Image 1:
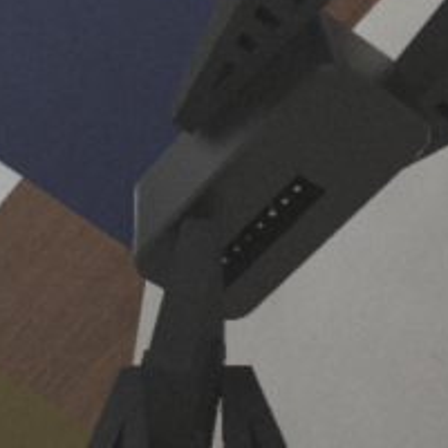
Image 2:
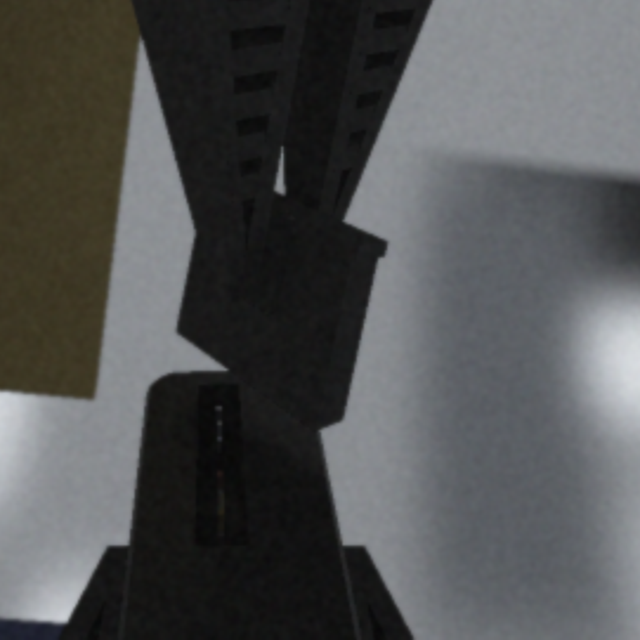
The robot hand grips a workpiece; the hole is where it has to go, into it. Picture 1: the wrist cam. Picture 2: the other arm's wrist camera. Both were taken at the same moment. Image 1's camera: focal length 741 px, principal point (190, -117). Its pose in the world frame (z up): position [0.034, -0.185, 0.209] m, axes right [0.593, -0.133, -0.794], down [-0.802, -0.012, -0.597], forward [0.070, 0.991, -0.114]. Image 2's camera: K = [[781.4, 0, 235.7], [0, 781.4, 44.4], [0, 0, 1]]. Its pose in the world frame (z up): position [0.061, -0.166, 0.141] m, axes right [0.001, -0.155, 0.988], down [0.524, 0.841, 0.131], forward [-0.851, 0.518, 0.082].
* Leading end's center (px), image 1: (206, 288)
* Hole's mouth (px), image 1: (255, 238)
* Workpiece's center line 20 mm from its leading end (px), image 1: (178, 421)
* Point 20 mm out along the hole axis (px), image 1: (276, 360)
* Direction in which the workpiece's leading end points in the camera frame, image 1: [0.20, -0.34, 0.92]
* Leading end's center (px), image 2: (252, 374)
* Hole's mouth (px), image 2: (220, 454)
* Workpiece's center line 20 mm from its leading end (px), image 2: (282, 232)
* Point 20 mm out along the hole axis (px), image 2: (218, 312)
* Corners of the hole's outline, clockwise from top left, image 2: (197, 384), (239, 383), (249, 545), (194, 547)
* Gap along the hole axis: 6 mm
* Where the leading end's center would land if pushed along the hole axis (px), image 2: (252, 412)
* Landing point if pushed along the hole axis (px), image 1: (203, 256)
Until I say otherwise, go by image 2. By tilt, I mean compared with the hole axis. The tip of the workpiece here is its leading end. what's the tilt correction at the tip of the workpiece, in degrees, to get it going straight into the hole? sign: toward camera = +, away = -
-9°
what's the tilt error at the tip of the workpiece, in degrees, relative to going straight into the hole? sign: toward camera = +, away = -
+9°
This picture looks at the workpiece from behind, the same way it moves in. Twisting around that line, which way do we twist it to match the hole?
Clockwise.
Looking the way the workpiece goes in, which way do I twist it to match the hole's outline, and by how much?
Clockwise, 41°
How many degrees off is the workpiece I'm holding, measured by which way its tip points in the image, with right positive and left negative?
-11°
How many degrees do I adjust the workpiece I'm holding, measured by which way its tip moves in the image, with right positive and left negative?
11°
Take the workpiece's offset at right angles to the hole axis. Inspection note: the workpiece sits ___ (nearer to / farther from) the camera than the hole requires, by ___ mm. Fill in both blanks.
Farther from, 8 mm
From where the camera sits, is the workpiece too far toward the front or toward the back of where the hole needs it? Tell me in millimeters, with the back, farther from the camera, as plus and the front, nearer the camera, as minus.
+8 mm
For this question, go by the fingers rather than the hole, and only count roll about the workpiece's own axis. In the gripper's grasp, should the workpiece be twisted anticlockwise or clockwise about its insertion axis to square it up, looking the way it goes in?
Clockwise
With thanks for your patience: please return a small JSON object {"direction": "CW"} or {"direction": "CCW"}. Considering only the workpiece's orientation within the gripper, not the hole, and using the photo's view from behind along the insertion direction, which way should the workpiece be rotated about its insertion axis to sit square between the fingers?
{"direction": "CW"}
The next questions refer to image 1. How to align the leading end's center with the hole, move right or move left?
Right
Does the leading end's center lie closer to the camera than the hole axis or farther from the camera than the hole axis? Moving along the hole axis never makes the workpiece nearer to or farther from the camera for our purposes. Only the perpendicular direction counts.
Farther
